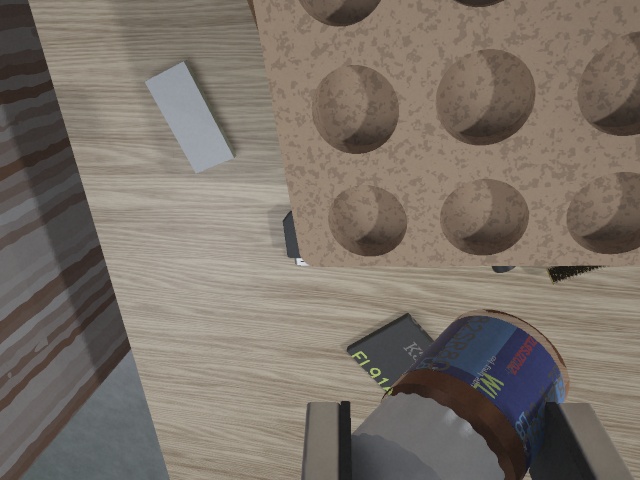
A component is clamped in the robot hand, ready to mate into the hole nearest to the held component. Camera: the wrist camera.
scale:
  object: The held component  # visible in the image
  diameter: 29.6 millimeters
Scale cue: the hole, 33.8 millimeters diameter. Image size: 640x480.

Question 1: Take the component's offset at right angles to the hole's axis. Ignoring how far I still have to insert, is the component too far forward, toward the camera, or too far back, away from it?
It's too far forward.

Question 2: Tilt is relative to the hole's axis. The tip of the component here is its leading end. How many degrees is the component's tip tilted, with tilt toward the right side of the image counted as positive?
27.1°

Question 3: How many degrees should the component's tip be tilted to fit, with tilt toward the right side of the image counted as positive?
-27.1°

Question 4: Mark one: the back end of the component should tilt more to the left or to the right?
right

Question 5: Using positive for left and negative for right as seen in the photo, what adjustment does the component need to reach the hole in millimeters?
+1.1 mm

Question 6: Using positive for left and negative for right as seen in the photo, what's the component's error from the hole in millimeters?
-1.1 mm
